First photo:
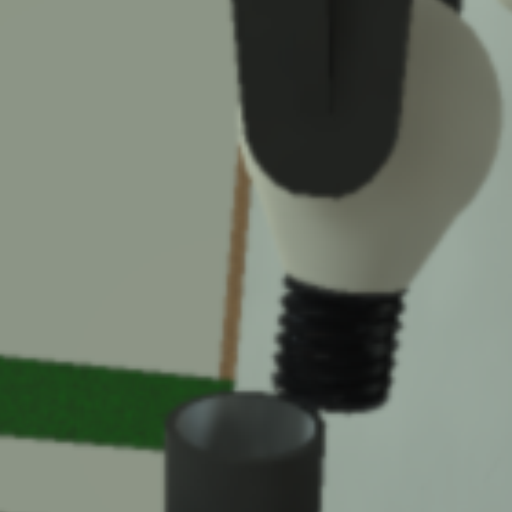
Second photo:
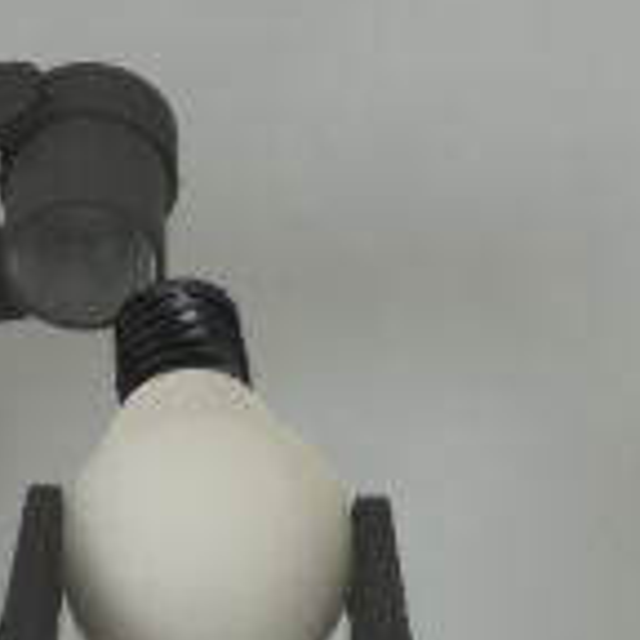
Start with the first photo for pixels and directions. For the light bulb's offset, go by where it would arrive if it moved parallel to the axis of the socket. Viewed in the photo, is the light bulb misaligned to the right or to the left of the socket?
Right
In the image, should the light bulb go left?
Yes
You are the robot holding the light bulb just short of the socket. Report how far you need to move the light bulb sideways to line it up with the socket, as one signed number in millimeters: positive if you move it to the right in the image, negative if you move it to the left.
-9.2 mm
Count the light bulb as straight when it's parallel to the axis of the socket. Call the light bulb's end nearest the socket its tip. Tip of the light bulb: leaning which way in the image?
Left
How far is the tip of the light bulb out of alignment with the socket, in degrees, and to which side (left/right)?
4 degrees, left
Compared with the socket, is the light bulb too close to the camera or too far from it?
Too far
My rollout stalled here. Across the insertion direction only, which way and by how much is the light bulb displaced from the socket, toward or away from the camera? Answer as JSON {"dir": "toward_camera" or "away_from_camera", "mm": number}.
{"dir": "away_from_camera", "mm": 7.5}
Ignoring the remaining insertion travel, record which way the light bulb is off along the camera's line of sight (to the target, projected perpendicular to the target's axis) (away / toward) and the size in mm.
Away, 7.5 mm
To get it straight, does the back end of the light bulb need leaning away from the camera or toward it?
Toward the camera
